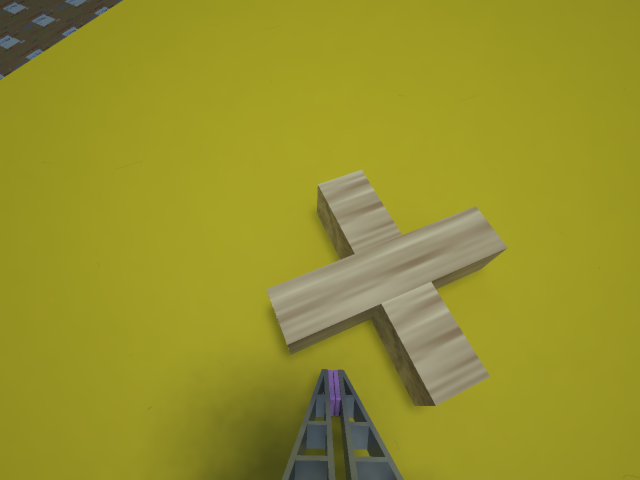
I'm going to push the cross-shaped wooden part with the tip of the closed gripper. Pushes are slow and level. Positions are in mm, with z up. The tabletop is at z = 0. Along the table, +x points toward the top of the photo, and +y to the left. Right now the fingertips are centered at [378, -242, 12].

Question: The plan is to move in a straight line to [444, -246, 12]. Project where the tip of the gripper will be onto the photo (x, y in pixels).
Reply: [338, 243]

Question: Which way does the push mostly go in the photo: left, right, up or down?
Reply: up

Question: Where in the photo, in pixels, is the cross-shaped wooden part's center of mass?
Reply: [385, 278]

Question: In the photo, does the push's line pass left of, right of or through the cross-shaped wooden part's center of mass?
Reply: Left of it

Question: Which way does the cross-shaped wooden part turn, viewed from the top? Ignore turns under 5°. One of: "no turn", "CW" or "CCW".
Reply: CW
